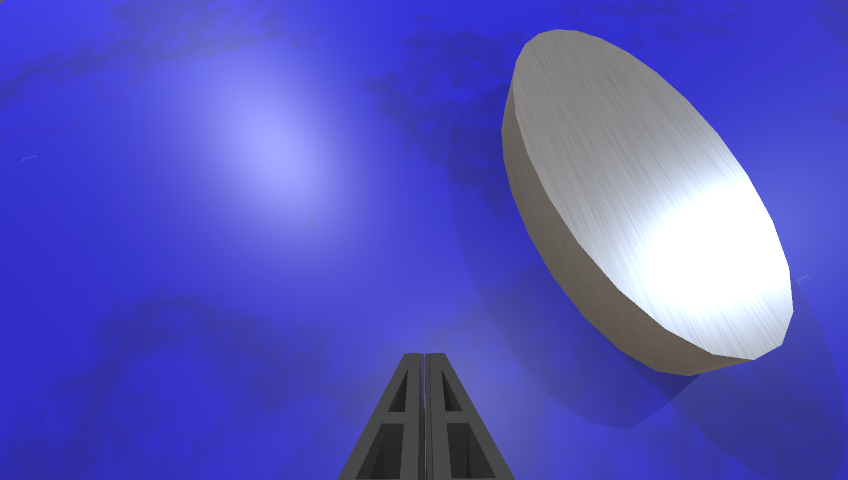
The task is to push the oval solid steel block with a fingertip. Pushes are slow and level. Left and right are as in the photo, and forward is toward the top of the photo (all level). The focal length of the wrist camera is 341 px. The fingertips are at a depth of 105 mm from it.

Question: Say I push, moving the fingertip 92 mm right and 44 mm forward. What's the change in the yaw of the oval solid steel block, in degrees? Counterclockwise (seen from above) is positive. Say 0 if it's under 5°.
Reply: 26
